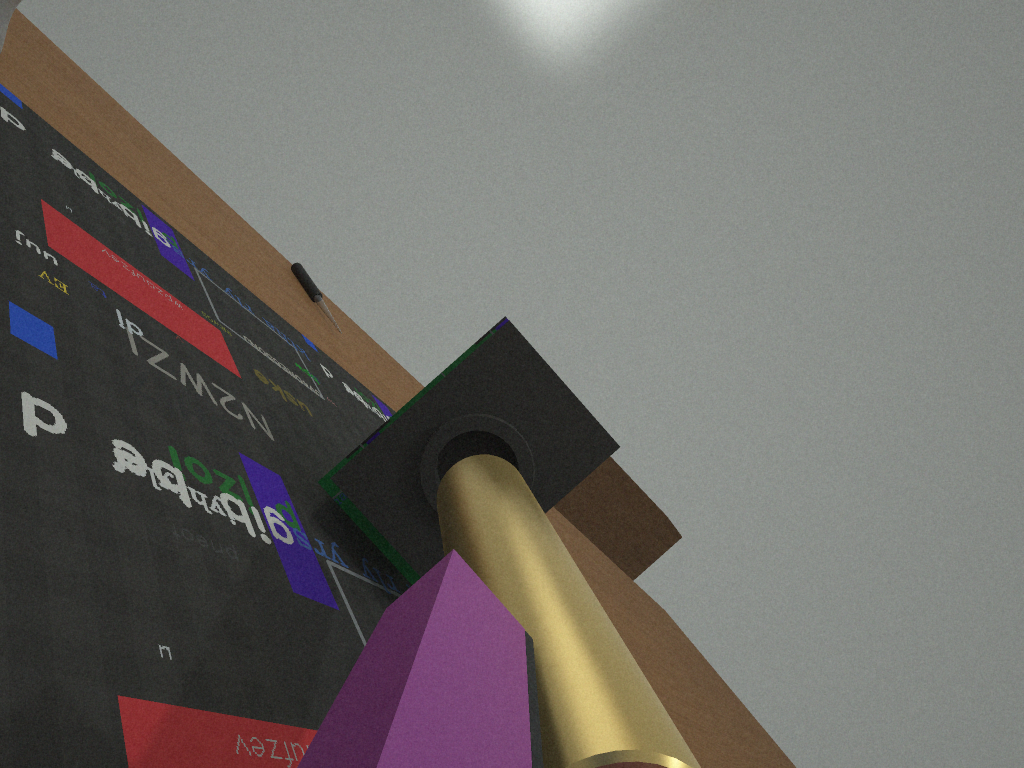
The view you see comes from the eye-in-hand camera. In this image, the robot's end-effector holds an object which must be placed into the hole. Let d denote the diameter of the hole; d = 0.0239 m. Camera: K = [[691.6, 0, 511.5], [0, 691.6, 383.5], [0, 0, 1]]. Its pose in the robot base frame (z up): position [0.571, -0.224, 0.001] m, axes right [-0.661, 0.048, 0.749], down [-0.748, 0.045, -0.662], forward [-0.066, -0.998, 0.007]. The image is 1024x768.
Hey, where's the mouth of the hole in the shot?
(477, 472)
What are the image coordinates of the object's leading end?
(482, 498)
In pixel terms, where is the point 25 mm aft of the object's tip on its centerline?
(496, 536)
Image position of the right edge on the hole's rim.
(519, 472)
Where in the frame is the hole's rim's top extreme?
(477, 430)
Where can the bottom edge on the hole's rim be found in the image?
(477, 514)
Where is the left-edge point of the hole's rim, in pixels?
(434, 472)
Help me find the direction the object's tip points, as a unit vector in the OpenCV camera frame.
[-0.15, -0.14, 0.98]
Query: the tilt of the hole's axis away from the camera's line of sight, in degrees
10
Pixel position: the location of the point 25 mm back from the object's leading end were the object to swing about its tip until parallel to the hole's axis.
(482, 525)
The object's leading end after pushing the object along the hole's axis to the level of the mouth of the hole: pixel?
(481, 474)
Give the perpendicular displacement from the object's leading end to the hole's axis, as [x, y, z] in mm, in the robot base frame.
[1.2, 0.0, -0.6]
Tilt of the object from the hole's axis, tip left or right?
Left
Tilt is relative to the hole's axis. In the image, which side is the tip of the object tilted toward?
Left
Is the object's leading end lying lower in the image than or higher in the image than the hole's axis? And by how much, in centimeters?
0.05 cm lower
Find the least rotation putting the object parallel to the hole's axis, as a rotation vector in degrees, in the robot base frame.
[-1, 0, -8]
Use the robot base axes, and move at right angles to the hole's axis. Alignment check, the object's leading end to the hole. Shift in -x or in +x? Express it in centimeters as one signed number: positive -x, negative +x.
-0.12
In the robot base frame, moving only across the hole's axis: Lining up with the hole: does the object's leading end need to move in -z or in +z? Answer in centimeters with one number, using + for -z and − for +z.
0.06
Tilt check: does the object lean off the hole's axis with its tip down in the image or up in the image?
Up
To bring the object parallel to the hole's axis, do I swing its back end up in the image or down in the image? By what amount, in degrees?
6° up
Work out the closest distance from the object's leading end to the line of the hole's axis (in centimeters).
0.14
